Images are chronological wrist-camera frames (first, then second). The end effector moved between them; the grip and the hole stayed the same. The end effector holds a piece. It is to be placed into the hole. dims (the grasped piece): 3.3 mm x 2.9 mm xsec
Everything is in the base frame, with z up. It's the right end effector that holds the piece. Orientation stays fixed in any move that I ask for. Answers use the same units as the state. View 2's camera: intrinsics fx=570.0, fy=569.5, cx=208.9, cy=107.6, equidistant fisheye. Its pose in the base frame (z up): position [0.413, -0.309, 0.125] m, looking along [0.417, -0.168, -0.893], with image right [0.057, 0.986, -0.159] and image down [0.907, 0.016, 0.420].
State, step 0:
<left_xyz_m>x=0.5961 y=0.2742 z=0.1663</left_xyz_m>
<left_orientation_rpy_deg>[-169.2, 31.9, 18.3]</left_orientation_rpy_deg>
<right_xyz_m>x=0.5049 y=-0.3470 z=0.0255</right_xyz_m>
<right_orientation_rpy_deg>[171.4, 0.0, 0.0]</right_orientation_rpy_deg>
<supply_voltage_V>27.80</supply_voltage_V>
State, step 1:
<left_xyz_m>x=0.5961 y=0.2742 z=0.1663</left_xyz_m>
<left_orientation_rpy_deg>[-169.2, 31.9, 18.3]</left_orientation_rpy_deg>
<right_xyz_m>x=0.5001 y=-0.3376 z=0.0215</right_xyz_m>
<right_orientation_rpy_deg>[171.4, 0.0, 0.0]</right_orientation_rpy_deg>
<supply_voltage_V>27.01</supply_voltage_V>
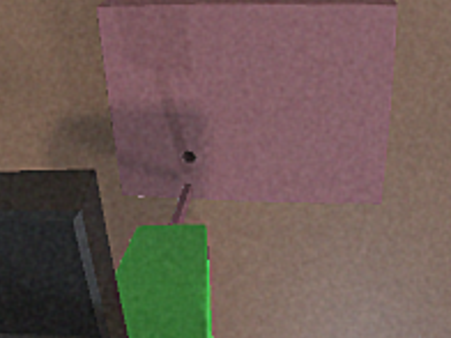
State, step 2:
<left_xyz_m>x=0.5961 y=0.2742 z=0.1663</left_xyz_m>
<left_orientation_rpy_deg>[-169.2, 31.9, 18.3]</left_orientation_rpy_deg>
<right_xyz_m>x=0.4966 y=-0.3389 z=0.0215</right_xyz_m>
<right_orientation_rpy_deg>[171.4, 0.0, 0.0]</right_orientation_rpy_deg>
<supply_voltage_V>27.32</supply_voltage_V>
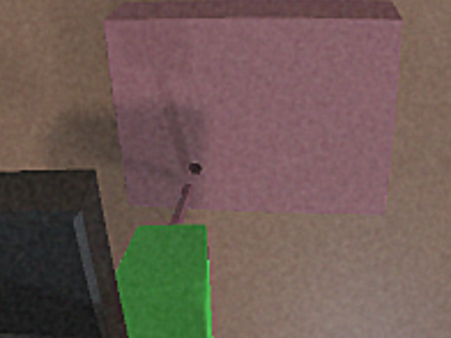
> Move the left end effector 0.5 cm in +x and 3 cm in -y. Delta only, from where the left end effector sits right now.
x=0.0050 y=-0.0300 z=0.0000
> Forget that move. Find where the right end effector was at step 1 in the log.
x=0.5001 y=-0.3376 z=0.0215
